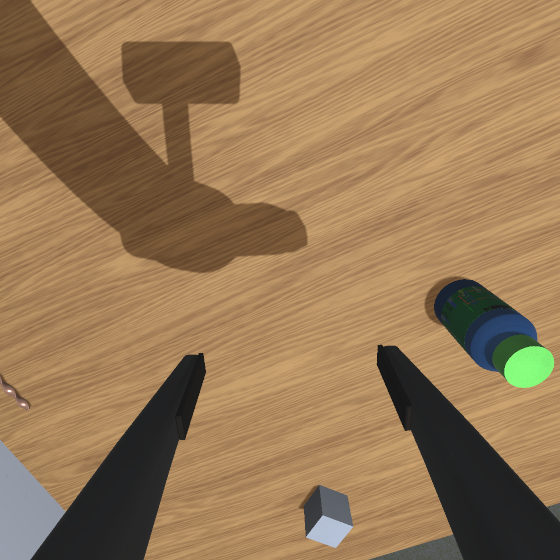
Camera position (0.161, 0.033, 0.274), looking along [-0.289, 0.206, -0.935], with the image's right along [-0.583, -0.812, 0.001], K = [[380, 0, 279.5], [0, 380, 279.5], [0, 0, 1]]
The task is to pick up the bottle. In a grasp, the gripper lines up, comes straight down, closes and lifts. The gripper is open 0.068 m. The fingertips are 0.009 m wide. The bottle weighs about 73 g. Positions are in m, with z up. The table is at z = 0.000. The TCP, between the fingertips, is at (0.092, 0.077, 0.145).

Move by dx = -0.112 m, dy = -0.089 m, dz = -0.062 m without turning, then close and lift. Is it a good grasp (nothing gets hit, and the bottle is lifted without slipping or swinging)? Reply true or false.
true
